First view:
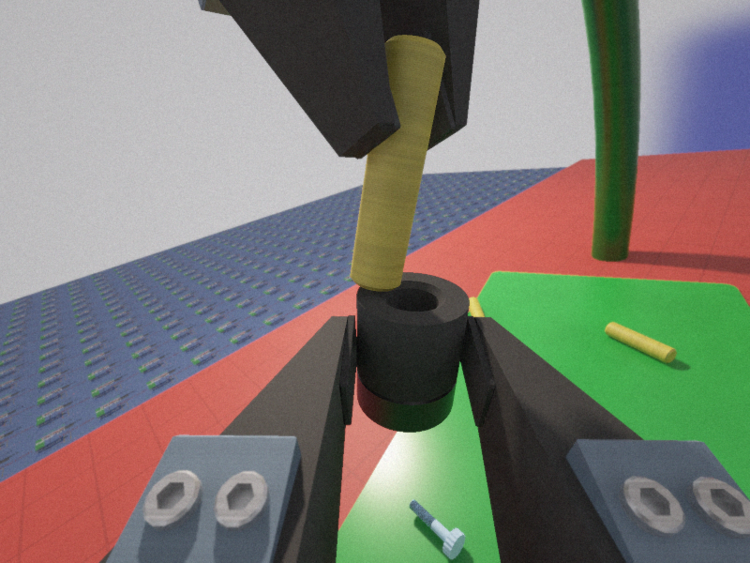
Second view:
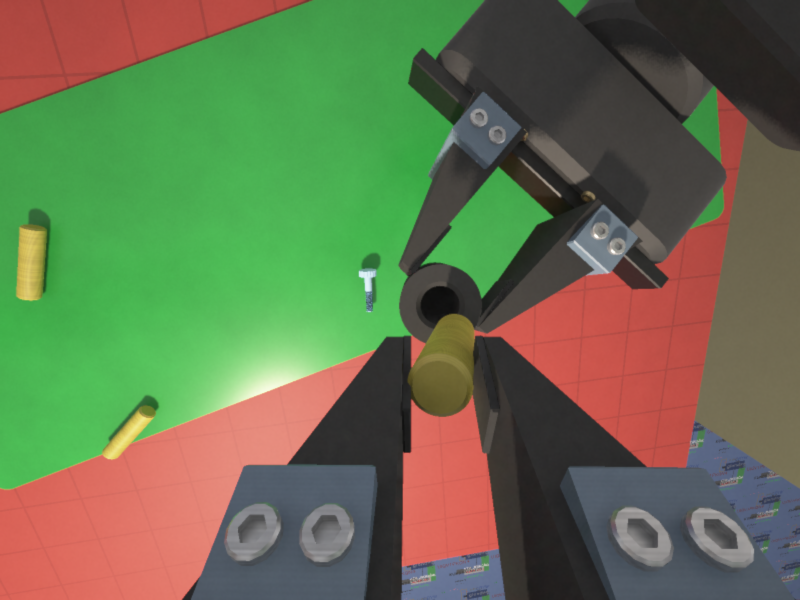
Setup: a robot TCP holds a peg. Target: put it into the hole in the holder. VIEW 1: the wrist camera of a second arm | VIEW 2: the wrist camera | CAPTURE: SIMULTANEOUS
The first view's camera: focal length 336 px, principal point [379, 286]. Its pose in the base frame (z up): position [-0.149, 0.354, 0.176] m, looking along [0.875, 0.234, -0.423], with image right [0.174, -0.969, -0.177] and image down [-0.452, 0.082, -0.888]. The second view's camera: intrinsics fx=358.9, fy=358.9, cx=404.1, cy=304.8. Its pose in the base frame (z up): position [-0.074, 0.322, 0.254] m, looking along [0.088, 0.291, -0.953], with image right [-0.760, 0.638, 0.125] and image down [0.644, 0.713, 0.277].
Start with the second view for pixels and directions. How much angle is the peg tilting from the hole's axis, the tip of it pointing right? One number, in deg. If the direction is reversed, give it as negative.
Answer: 10
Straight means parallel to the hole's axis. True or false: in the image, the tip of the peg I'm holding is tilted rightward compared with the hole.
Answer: True
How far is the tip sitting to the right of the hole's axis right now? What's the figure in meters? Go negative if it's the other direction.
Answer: 0.005
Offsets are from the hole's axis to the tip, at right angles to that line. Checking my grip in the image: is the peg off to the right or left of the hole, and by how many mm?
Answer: Right, 5 mm
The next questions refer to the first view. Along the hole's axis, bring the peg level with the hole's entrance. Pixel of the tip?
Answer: [374, 287]
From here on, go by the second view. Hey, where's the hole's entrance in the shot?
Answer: [440, 305]
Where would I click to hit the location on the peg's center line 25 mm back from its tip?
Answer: [449, 350]
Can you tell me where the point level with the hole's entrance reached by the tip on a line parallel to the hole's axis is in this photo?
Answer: [454, 332]
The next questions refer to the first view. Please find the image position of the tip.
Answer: [374, 283]
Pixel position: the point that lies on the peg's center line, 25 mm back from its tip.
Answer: [390, 188]
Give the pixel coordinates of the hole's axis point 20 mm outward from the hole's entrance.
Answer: [418, 219]
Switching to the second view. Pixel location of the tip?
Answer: [454, 332]
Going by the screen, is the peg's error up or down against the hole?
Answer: The error is down on the screen.
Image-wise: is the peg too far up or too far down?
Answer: Too far down
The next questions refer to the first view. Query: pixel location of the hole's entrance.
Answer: [412, 294]
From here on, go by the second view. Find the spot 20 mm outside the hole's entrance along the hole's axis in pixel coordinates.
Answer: [445, 315]
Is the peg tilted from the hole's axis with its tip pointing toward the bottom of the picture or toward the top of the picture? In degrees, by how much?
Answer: 0 deg
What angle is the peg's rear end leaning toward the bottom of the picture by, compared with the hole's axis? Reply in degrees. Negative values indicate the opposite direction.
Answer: 0
